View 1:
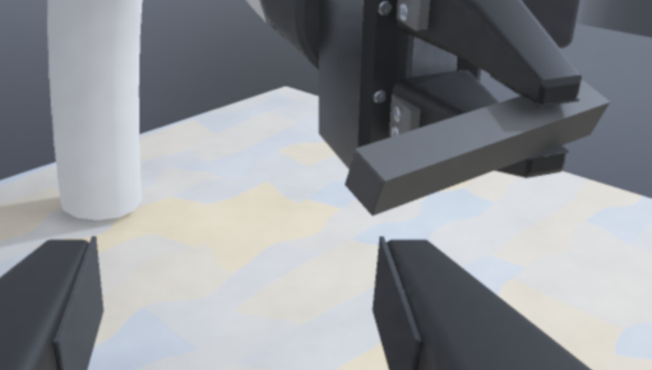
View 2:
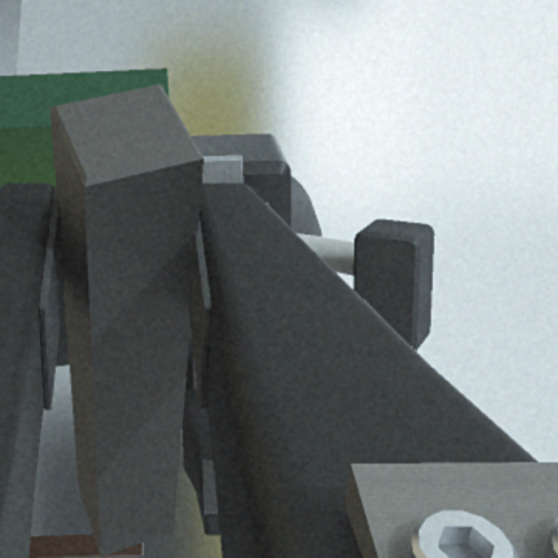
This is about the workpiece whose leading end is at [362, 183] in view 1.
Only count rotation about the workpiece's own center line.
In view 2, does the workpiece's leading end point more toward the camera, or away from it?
Away
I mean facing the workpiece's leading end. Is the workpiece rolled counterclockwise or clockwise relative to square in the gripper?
Clockwise
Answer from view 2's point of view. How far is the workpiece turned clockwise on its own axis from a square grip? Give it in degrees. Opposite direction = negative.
-19
